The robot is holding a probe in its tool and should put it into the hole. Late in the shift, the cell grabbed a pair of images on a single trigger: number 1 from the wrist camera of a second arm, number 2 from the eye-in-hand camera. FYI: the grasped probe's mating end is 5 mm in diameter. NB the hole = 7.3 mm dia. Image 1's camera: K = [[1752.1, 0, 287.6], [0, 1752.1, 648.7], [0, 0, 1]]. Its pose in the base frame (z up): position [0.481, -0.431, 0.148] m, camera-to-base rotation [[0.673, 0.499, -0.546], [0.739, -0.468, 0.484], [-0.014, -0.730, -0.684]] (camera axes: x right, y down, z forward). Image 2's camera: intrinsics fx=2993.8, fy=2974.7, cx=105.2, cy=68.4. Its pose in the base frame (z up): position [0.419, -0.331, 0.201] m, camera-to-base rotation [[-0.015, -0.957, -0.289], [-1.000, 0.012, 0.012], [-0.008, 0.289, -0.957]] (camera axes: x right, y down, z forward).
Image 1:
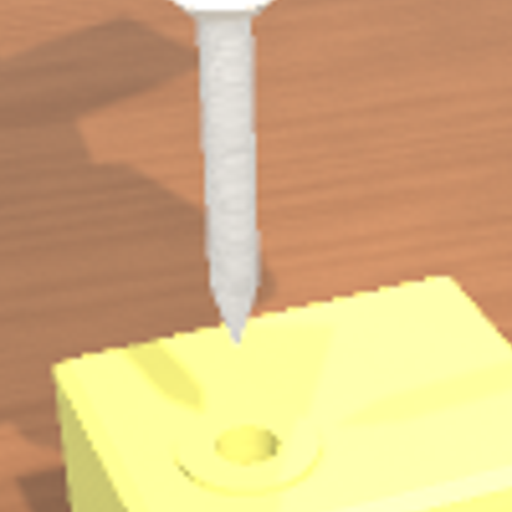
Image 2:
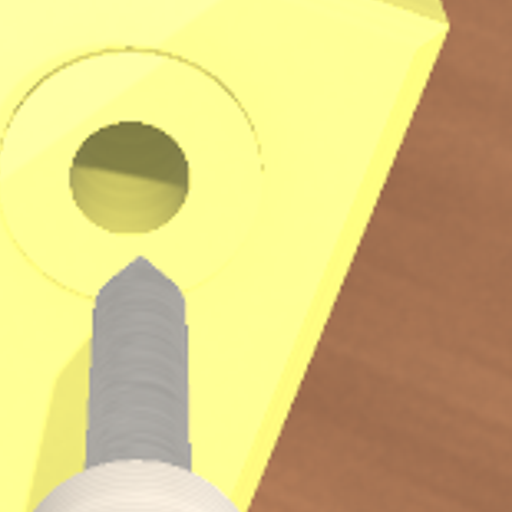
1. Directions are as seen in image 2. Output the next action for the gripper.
It's lined up and straight, so guide it straight in.

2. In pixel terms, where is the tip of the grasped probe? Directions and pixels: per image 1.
(236, 344)

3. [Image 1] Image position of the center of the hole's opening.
(247, 444)

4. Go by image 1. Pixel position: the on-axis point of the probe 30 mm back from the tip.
(226, 71)

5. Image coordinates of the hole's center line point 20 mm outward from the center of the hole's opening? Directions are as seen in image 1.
(241, 287)

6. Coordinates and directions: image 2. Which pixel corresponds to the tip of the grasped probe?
(140, 262)

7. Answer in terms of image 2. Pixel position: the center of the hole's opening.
(129, 178)

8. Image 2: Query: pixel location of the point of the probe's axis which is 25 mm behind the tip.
(138, 448)

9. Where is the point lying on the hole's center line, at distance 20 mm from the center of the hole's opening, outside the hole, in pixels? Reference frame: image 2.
(129, 299)

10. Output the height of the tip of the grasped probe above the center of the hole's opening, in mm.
13.1 mm

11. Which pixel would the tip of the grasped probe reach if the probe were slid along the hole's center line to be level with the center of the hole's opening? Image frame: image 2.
(139, 185)

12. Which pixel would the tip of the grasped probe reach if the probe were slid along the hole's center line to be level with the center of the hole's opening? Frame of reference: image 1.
(240, 445)

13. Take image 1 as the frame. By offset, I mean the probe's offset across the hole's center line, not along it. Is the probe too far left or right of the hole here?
left

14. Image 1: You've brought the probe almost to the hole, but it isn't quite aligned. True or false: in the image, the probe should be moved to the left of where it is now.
False
